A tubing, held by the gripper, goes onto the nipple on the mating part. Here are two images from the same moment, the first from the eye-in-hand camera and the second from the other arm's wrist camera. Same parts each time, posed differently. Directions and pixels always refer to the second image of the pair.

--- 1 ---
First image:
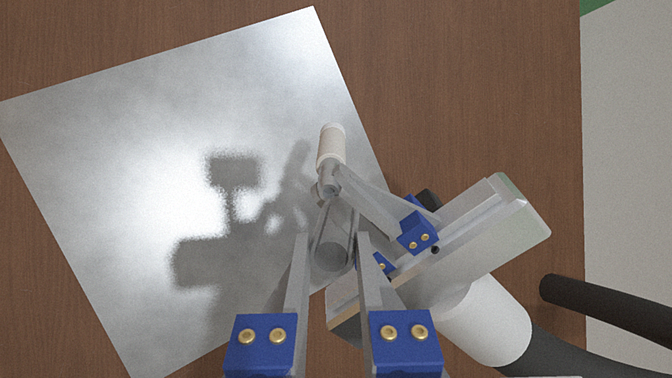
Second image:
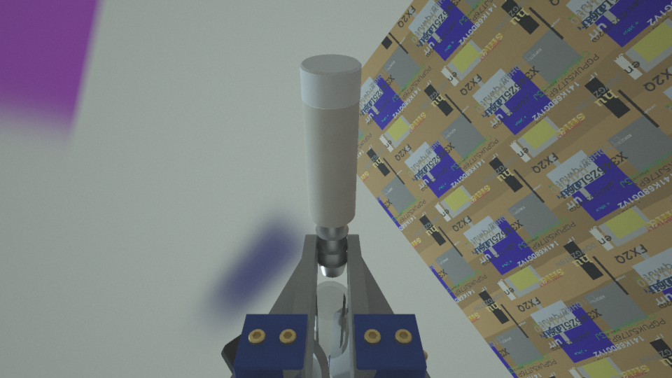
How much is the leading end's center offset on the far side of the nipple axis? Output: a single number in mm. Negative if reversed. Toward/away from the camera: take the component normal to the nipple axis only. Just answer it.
-7.5

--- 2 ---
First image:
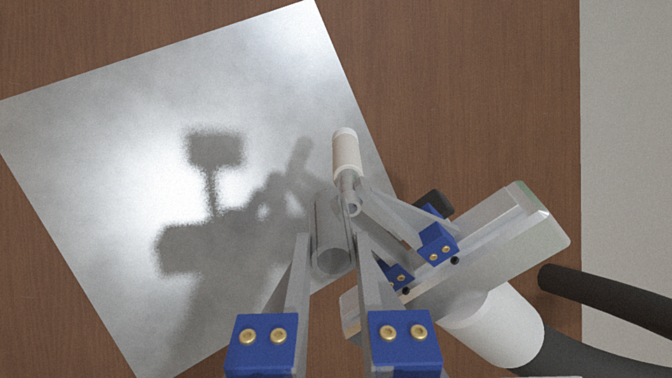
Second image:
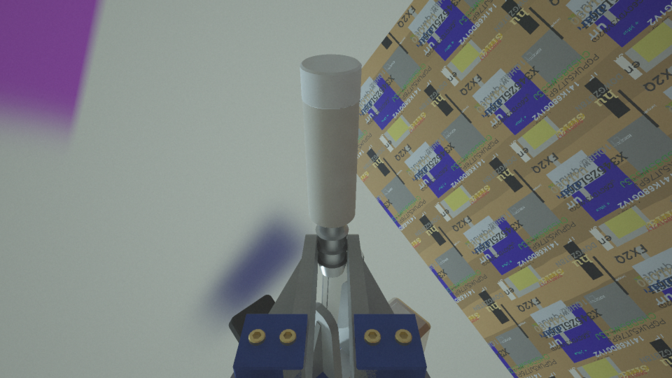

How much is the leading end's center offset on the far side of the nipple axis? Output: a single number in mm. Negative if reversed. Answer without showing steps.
10.8

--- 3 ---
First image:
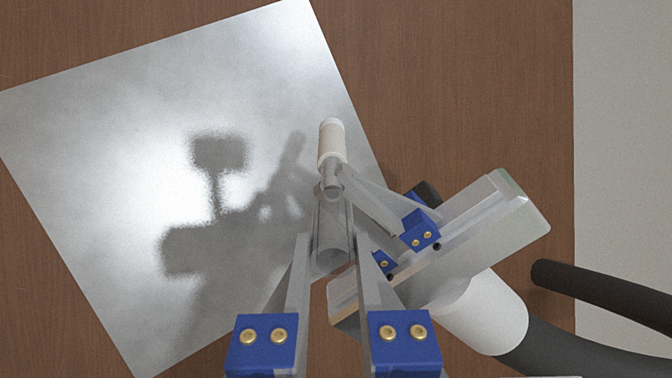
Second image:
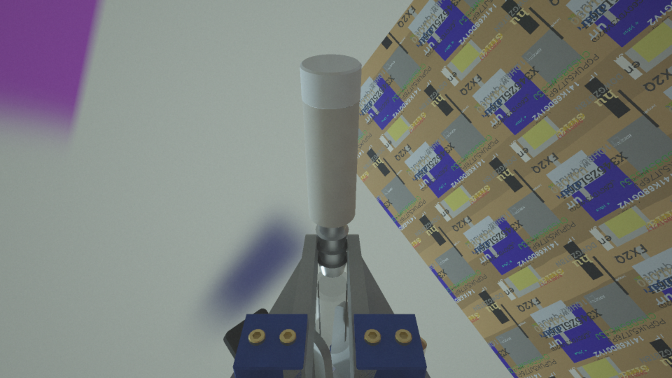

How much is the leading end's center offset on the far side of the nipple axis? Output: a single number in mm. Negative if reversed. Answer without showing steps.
0.0

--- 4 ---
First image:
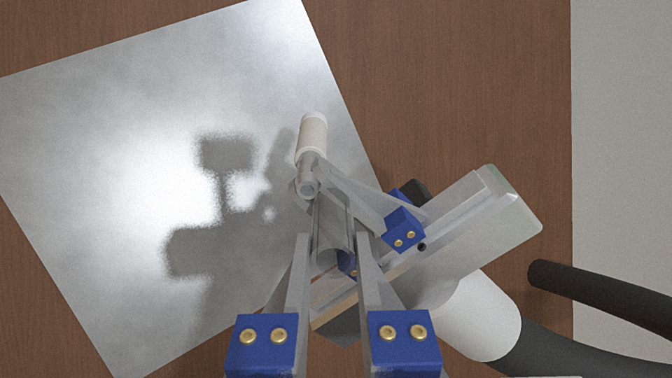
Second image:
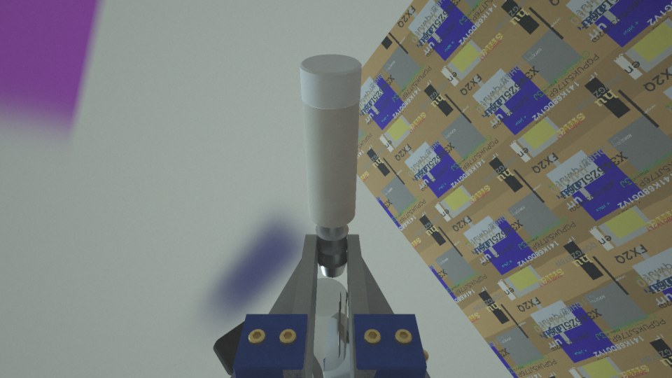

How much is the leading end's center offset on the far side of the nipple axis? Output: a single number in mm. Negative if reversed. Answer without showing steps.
-13.7
